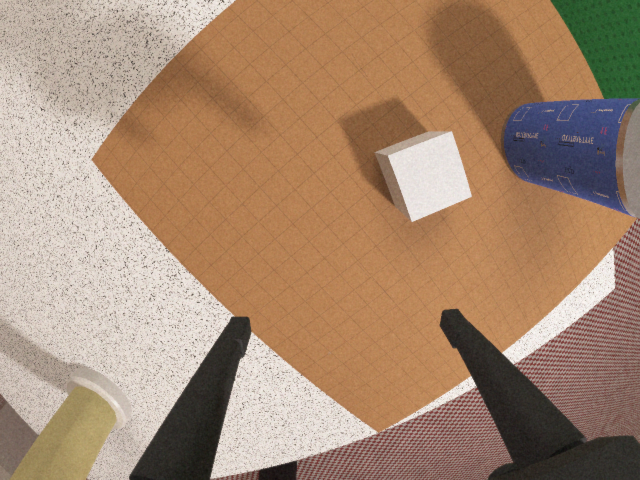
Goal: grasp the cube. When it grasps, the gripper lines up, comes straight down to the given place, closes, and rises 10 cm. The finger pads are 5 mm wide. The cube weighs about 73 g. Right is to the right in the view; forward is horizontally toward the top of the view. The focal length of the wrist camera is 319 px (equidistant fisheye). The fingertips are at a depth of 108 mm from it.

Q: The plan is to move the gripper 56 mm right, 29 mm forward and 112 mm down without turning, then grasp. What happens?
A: It's held firmly, and lifts cleanly.

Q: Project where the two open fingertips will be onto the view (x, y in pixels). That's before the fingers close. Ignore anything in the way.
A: (365, 189) and (460, 190)

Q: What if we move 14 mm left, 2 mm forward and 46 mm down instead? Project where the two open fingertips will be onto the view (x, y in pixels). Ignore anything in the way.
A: (239, 267) and (379, 265)

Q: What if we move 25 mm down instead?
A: (261, 292) and (420, 287)

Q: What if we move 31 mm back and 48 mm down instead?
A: (272, 323) and (400, 320)
